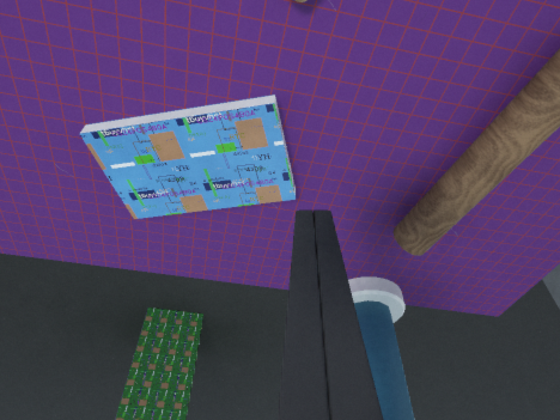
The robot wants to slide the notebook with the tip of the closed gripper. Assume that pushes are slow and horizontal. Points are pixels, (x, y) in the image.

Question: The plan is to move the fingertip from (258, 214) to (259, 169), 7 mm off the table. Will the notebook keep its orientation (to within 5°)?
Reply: No.
